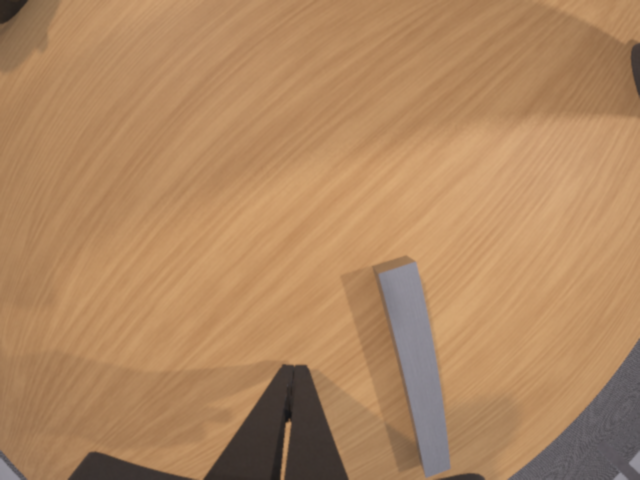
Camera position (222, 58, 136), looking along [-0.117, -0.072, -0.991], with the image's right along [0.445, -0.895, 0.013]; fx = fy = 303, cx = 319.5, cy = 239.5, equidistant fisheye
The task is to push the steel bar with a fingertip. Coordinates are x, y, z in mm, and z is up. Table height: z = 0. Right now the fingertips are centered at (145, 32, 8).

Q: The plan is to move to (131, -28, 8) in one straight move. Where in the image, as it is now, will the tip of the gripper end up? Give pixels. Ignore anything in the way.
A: (384, 425)

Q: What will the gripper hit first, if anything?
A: Nothing
